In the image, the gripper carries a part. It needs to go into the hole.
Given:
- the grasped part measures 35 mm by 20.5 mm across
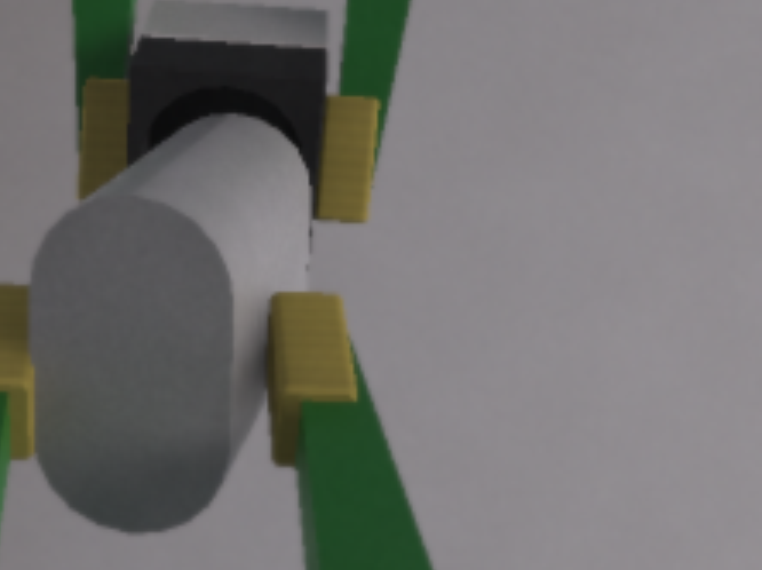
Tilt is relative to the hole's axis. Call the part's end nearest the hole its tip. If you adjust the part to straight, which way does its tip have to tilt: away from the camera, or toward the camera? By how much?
Toward the camera, 10 degrees
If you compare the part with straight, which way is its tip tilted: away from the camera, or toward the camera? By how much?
Away from the camera, 10 degrees
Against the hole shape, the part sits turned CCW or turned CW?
CCW
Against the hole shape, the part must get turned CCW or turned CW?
CW
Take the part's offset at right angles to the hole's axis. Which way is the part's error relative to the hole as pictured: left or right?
Right
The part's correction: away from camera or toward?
Away from the camera.
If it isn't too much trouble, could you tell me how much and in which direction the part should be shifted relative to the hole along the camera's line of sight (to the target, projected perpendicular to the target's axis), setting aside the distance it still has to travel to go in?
1.4 mm away from the camera
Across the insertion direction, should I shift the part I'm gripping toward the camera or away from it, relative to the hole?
I should shift it away from the camera.
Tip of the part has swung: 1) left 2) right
2
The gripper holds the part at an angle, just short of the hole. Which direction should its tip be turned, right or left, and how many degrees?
Left, 10 degrees
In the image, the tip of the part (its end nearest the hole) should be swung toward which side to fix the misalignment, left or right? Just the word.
left
